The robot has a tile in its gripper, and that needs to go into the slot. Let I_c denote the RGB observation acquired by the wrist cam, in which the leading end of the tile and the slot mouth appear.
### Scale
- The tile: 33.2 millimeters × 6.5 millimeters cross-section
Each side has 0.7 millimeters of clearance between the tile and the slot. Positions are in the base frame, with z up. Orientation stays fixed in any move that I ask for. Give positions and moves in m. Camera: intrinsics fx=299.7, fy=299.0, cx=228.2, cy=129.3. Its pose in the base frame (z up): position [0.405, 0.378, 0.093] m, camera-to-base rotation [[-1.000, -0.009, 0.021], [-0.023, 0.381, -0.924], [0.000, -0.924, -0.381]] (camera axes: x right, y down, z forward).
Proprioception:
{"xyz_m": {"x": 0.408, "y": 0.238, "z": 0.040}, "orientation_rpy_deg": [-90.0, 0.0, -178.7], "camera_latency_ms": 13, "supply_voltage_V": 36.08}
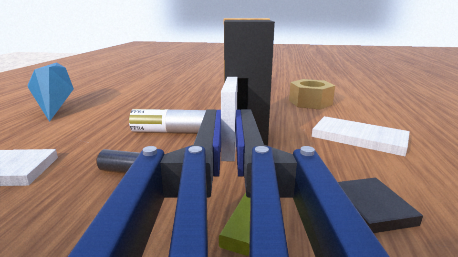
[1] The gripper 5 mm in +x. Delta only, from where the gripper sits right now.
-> {"x": 0.005, "y": 0.000, "z": 0.000}

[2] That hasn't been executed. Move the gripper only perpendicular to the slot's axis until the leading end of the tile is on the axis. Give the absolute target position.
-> {"x": 0.402, "y": 0.238, "z": 0.038}

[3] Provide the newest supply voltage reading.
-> 36.08 V
